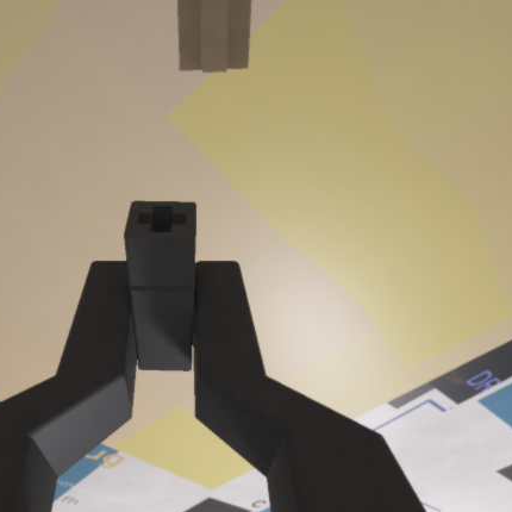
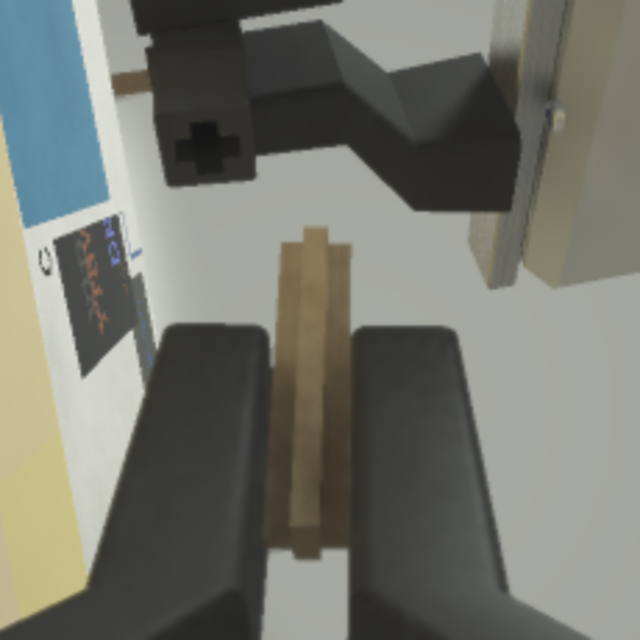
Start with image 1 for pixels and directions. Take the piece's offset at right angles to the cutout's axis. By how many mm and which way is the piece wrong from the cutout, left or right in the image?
6.8 mm right
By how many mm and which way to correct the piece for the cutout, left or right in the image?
6.8 mm left
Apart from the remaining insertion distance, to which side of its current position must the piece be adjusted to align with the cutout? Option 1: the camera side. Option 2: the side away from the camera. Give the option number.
2
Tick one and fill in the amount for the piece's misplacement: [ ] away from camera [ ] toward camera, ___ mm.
Toward camera, 11.2 mm
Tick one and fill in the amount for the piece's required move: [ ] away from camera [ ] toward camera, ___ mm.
Away from camera, 11.2 mm
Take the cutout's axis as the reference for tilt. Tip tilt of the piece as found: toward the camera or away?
As found, the tip is tilted 8° toward the camera.
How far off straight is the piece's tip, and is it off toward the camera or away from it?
8°, toward the camera
